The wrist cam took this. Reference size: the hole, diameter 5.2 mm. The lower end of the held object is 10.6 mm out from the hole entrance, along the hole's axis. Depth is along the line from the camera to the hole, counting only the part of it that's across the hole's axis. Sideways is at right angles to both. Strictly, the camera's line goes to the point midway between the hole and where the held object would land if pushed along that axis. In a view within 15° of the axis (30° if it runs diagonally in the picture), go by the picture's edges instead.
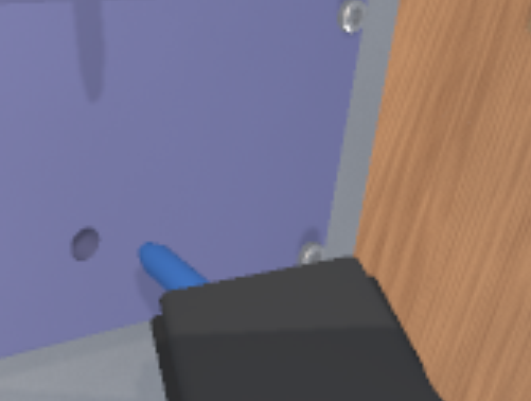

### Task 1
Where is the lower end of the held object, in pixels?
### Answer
(146, 251)
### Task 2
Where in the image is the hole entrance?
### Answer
(85, 244)
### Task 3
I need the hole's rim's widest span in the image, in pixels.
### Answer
36 px
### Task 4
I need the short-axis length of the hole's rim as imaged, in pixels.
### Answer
26 px
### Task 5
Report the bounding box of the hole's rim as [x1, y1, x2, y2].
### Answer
[70, 227, 99, 261]
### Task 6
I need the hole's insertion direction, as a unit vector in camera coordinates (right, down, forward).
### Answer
[-0.55, -0.29, 0.79]
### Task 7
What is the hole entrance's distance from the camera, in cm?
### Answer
15.5 cm
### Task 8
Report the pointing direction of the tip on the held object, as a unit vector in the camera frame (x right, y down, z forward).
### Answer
[-0.41, -0.39, 0.83]
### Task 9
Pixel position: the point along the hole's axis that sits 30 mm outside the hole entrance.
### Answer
(239, 330)
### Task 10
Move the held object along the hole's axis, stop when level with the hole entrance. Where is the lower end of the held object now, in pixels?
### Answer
(97, 225)
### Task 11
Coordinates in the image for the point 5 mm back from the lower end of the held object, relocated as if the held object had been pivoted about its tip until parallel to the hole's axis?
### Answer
(172, 264)
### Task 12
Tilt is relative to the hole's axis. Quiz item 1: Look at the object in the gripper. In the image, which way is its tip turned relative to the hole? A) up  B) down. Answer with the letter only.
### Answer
A
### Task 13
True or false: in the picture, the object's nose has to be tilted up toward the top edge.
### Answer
False
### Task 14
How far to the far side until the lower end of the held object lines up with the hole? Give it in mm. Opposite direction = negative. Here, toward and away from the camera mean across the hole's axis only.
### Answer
0
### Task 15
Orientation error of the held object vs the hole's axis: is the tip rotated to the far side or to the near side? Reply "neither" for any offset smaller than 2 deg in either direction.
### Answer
Far side
